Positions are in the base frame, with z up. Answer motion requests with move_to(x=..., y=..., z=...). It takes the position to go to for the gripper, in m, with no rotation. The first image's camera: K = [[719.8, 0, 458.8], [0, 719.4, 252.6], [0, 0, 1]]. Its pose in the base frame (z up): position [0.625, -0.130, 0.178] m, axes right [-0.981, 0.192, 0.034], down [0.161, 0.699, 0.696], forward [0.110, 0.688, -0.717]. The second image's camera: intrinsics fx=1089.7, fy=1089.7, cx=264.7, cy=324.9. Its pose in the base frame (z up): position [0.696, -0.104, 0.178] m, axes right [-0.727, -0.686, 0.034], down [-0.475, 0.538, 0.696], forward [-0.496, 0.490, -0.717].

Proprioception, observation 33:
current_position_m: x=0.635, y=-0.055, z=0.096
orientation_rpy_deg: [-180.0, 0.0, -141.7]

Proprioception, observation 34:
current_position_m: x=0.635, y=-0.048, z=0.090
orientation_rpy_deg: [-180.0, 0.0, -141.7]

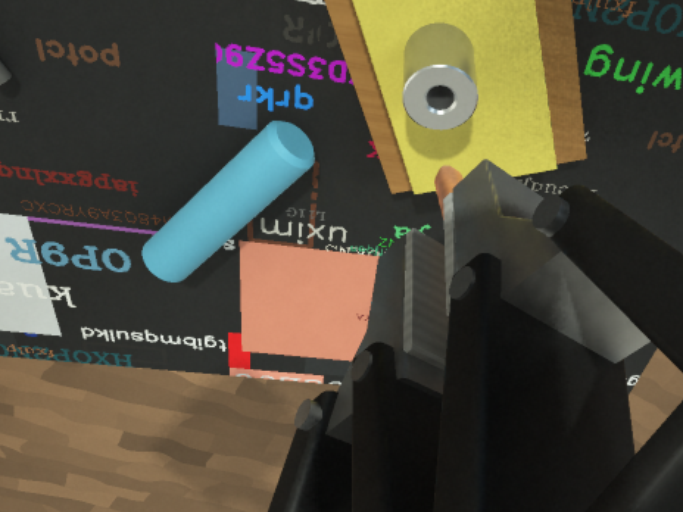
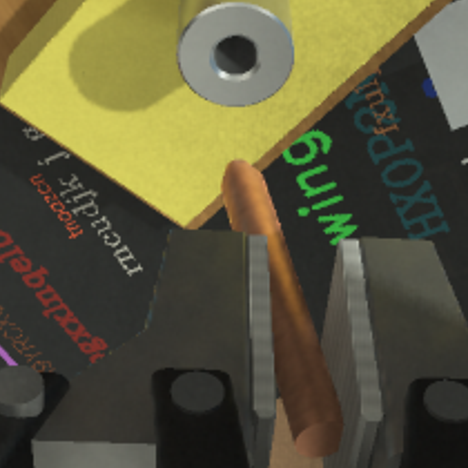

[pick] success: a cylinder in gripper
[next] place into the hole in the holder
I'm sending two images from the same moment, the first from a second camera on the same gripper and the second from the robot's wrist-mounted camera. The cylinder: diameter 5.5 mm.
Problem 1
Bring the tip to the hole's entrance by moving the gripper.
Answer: move_to(x=0.636, y=-0.049, z=0.065)

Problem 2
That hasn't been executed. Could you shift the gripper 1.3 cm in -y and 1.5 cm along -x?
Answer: move_to(x=0.620, y=-0.061, z=0.090)
